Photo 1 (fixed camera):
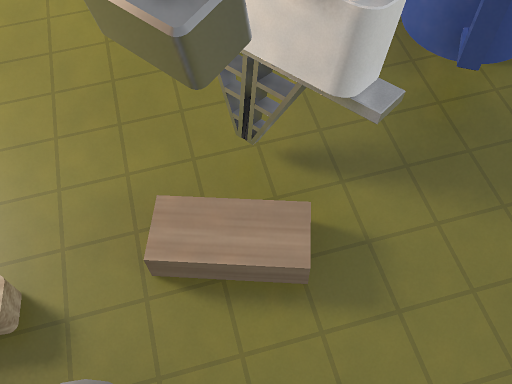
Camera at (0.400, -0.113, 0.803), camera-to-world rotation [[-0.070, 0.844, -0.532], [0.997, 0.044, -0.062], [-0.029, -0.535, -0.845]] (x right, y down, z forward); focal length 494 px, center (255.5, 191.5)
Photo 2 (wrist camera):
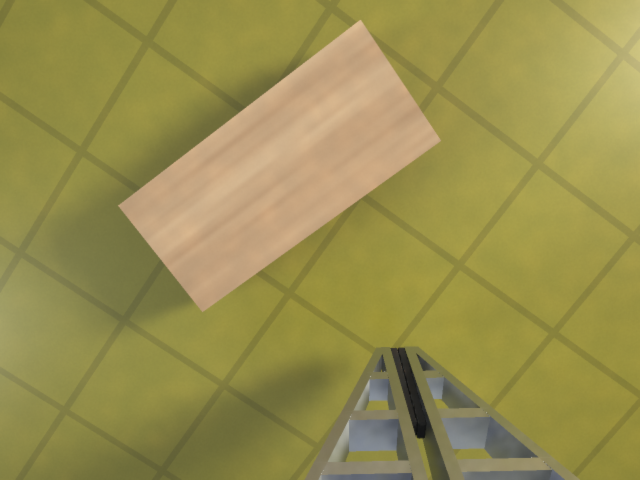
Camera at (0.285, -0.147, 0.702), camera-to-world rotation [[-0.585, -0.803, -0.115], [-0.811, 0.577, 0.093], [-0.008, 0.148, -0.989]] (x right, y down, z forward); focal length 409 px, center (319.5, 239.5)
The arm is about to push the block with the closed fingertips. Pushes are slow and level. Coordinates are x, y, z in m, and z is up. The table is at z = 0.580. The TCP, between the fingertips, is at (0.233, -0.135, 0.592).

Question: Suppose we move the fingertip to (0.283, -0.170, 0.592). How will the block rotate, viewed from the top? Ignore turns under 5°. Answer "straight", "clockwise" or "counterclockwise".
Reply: counterclockwise

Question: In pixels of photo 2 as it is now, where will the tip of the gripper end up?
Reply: (399, 132)

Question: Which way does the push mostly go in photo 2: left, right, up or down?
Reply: up

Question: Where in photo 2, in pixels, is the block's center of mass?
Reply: (281, 174)
